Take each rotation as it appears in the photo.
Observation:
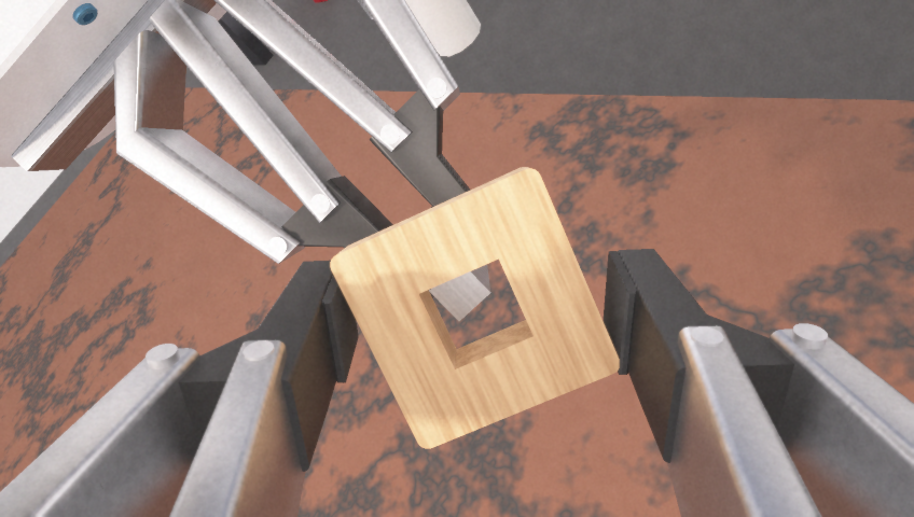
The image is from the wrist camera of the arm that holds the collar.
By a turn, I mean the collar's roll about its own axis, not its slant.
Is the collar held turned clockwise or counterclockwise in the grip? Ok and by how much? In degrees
counterclockwise, 22.1°

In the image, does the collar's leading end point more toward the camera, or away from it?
away

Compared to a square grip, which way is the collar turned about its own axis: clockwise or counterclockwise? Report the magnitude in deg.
counterclockwise, 22.1°
